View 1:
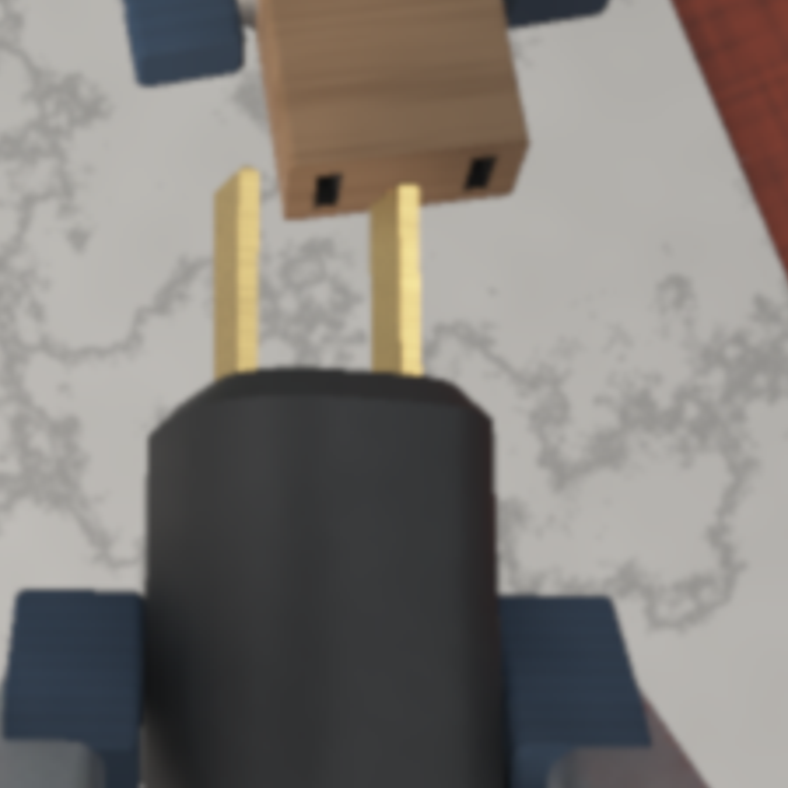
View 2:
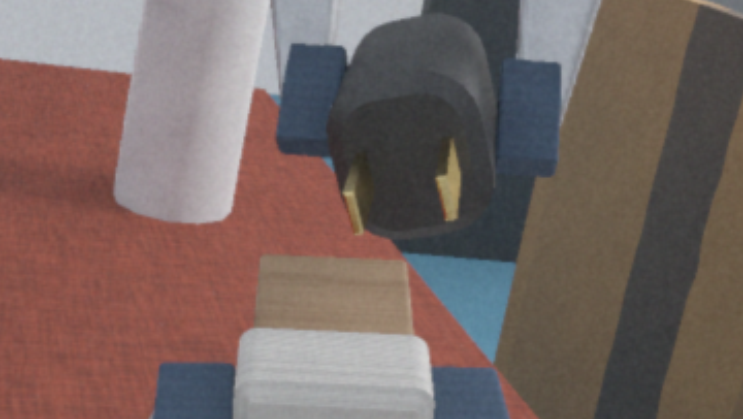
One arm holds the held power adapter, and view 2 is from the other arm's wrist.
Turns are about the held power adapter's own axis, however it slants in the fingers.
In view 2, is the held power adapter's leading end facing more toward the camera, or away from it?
Toward
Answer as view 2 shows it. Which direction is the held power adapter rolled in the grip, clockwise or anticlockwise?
Anticlockwise
